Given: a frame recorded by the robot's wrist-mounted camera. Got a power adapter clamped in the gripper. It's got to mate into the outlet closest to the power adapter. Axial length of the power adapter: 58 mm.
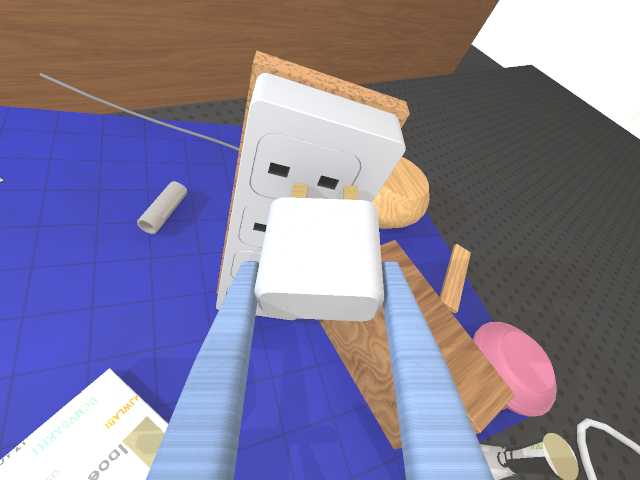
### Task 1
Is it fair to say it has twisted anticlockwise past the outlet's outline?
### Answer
Yes

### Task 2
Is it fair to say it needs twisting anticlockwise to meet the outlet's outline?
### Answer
No

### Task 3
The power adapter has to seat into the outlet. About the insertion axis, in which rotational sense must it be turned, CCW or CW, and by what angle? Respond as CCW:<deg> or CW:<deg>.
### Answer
CW:18.3

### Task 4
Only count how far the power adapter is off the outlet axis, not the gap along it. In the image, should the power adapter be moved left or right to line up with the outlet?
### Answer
Left

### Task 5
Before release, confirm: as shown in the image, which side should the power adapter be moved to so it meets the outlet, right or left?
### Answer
Left

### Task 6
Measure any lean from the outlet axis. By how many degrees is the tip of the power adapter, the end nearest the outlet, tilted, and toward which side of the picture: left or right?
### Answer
2.6° to the right

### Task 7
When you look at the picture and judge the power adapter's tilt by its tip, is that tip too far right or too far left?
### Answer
The tip is too far right.

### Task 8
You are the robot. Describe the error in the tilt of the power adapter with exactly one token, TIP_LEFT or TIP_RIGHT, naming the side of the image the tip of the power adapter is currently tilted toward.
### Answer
TIP_RIGHT

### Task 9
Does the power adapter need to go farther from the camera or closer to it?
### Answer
Closer to the camera, by 5.1 mm.

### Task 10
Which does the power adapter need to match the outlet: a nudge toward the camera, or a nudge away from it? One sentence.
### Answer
It needs a nudge toward the camera.
